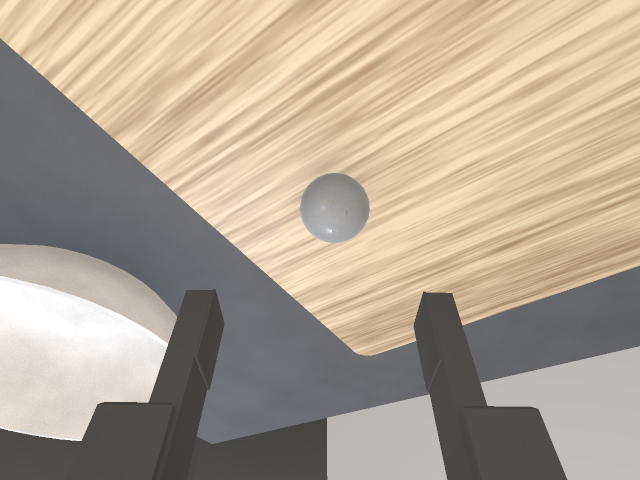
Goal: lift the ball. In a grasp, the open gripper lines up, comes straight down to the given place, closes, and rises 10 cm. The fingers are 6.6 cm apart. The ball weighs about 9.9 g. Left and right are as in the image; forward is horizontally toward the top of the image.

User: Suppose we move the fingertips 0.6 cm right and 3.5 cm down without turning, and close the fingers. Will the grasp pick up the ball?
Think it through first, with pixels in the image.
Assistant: Open fingertips: (252, 237) and (417, 239)
Their height above the table: 4.1 cm
Way in: clear.
Between the pads: nothing. They close 0.9 cm short of it.
Answer: No.
